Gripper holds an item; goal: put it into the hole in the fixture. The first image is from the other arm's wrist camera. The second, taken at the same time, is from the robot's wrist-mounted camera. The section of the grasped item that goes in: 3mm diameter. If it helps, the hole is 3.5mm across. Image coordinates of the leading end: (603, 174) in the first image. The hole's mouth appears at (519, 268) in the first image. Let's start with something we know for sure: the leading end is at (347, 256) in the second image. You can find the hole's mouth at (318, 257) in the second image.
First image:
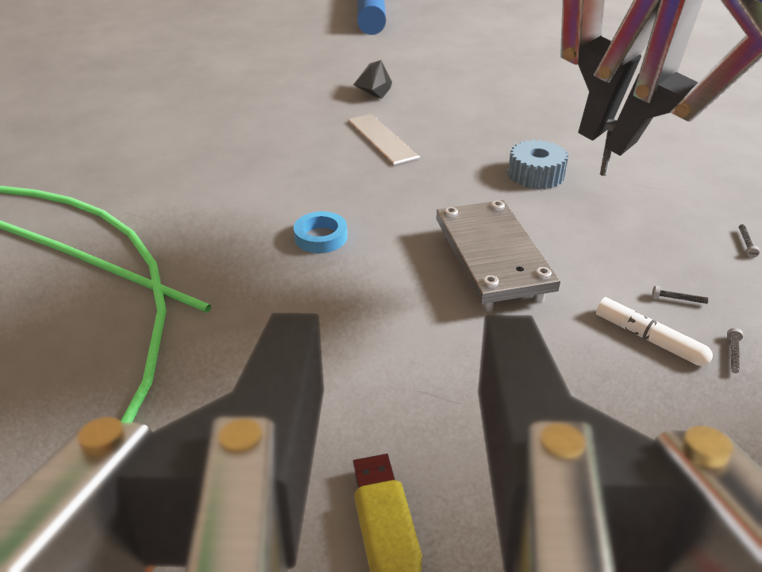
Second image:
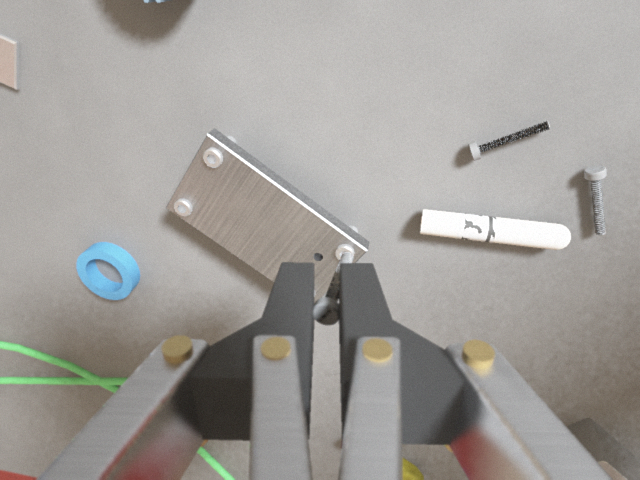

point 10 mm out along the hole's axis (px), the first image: (522, 250)
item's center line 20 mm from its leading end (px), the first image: (611, 128)
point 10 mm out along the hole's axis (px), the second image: (311, 273)
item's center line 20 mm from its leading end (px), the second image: (328, 307)
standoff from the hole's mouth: 40.2 mm
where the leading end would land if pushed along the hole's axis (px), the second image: (367, 187)
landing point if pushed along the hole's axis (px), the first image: (584, 254)

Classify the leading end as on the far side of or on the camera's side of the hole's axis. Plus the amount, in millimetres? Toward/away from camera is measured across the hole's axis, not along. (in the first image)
far side, 19.1 mm

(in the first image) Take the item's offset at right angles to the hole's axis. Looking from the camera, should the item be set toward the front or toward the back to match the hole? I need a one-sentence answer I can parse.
It should be set toward the front.

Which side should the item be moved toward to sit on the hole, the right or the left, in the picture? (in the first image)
left

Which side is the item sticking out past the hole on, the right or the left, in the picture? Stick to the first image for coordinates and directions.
right

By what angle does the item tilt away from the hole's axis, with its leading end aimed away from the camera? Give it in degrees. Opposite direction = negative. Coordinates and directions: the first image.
-1

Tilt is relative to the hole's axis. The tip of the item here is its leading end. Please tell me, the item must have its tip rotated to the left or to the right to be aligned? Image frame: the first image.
To the left.

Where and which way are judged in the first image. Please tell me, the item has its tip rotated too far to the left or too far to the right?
Too far to the right.
